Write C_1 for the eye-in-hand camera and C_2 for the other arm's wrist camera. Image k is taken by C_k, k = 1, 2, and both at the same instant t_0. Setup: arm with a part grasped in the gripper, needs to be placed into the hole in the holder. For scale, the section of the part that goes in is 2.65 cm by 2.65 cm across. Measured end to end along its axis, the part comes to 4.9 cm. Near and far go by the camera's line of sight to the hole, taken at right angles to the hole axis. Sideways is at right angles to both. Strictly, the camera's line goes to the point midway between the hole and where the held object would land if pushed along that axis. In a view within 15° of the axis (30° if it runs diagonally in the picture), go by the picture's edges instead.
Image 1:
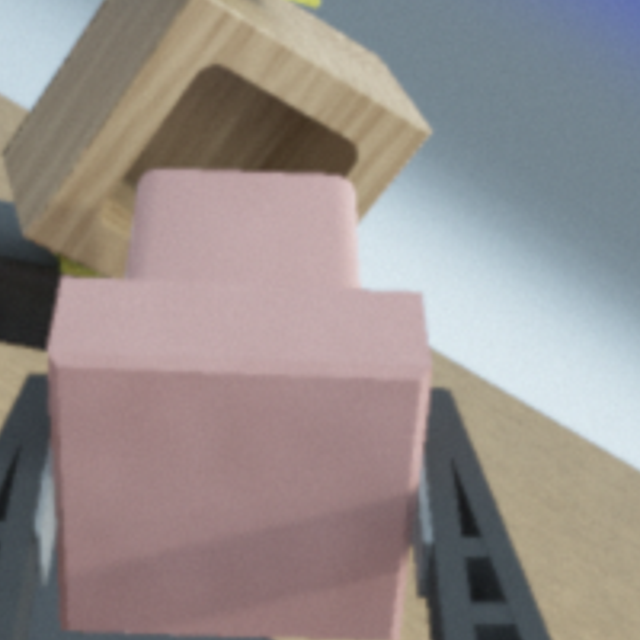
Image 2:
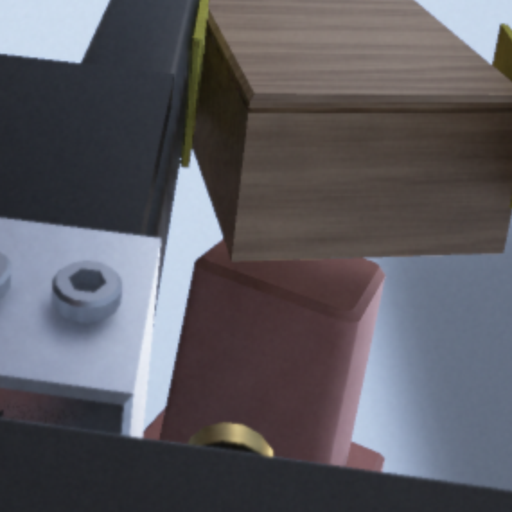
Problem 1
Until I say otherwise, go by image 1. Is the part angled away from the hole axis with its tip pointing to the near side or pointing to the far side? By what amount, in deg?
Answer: Far side, 6 deg
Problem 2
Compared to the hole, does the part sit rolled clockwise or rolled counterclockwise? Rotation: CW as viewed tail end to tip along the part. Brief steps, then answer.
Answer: Across its tip, its midline runs from [148, 257] to [339, 264]
Matched to the hole, that would run from [165, 210] to [319, 309]
So it's rolled about 35° counterclockwise
So: Counterclockwise
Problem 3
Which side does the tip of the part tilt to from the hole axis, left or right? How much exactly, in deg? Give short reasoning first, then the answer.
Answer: Tip at [243, 260]
30 mm back along its center line: [238, 402]
If it were straight, that would be at [307, 398]
The difference has a component of 63.7 px left
At about 8.95 px/mm, that's 63.7 / 8.95 = 7.1 mm
Its tail end leans asin(7.1 / 30) = 14° that way, so its tip points right
So: Right, 14 deg
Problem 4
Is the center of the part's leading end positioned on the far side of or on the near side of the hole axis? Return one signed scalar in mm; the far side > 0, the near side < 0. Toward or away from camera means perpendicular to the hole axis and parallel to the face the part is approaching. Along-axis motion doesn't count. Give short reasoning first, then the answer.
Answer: Image 1: tip at [243, 260], hole at [231, 184]
Image 2: tip at [294, 261], hole at [325, 181]
Let g be the gap along the axis, d the offset away from image 1's camera, and s the offset to the right in image 1
s ≈ -2.7 mm
In image 1 it looks 9.2 mm out along the axis: 0.53 g + 0.85 d + 0.01 s = 9.2
In image 2 it looks 13.2 mm out along the axis: 0.87 g - 0.29 d - 0.4 s = 13.2
Solving: g = 14.5 mm, d = 1.8 mm
So: 1.8
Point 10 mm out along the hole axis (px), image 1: [249, 222]
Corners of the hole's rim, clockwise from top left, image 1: [208, 55], [367, 149], [251, 300], [92, 220]
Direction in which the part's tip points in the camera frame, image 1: [0.01, -0.60, 0.80]
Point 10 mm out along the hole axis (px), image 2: [317, 236]
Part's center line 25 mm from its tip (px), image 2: [264, 409]
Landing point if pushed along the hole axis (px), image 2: [305, 181]
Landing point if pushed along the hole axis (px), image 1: [217, 204]
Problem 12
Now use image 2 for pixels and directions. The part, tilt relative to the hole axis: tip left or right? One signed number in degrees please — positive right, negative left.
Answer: 3
